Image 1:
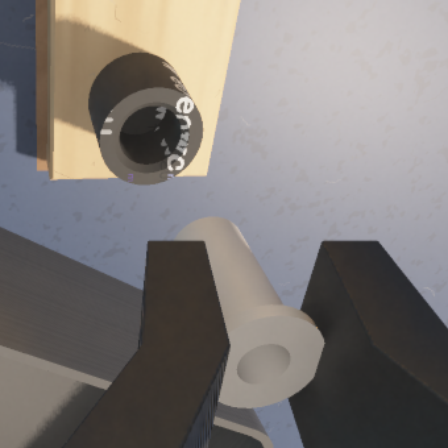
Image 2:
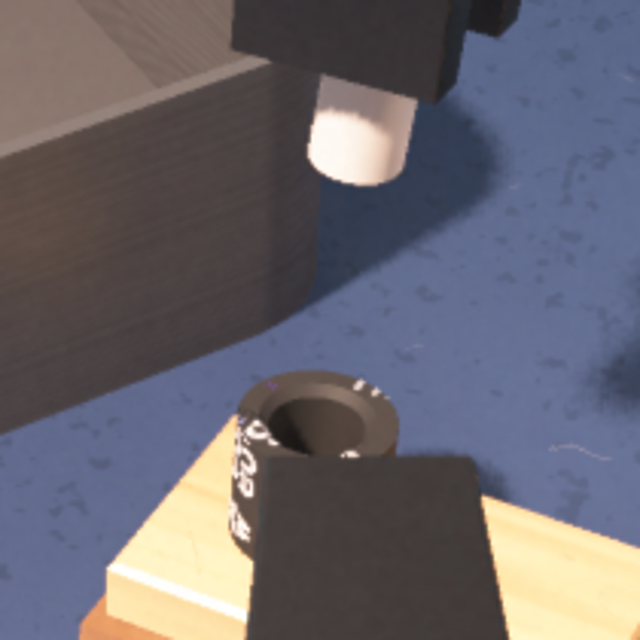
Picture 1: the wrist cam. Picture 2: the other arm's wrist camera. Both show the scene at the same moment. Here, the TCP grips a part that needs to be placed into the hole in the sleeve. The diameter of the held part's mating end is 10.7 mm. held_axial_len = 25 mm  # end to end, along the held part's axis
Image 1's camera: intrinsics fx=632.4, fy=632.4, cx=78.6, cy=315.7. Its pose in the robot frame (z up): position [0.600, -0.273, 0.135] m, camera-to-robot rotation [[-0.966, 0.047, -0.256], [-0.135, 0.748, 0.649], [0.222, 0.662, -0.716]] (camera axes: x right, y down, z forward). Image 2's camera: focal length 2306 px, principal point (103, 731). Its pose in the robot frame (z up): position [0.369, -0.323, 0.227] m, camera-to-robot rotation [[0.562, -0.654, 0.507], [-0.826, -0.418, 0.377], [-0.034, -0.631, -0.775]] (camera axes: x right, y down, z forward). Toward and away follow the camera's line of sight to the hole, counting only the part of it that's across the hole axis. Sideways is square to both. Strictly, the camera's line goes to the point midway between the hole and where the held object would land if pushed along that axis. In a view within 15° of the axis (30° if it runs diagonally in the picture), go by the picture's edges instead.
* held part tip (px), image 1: (206, 248)
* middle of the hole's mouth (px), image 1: (151, 139)
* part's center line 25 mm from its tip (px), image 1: (263, 363)
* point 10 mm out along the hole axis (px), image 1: (162, 164)
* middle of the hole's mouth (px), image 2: (317, 419)
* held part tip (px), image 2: (356, 157)
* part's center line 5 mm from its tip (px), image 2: (363, 118)
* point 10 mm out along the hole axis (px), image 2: (324, 352)
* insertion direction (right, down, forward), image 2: [-0.02, 0.70, 0.71]
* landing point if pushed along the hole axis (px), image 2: (327, 424)
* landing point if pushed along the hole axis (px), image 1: (154, 131)
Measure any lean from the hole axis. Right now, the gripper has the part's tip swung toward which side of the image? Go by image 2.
Left
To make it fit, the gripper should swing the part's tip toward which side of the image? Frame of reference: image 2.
Right
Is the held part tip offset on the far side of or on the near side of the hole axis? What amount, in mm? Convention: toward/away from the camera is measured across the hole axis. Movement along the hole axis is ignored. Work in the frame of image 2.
near side, 0.9 mm
